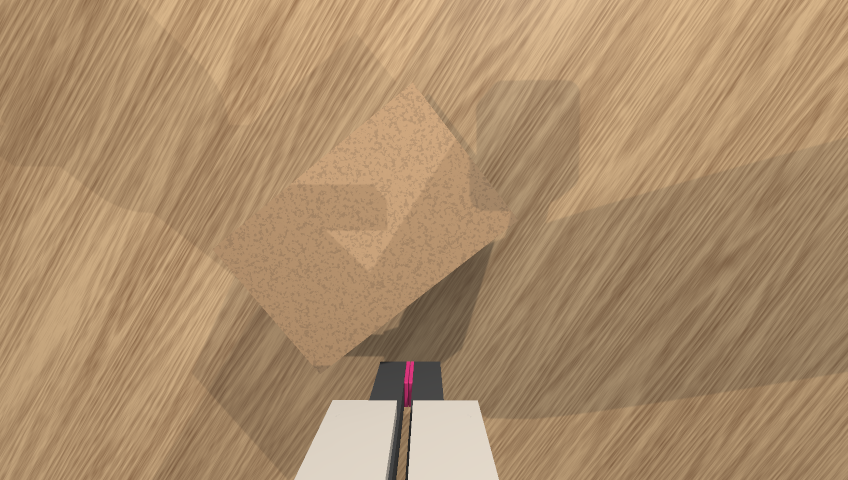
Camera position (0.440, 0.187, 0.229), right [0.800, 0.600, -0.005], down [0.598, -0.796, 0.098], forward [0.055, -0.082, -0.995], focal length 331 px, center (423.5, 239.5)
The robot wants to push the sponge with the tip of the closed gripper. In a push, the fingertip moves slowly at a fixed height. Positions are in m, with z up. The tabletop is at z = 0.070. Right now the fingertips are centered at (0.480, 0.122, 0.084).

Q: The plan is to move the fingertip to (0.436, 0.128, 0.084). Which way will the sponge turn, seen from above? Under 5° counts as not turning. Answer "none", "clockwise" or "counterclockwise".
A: clockwise

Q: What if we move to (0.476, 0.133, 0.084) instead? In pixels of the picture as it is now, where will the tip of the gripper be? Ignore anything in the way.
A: (416, 350)

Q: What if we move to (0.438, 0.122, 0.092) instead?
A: (330, 324)

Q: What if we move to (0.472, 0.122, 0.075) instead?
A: (397, 353)

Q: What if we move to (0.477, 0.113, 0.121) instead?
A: (383, 439)

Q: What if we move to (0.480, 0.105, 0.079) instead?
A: (389, 393)

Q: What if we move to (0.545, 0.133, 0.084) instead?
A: (536, 435)
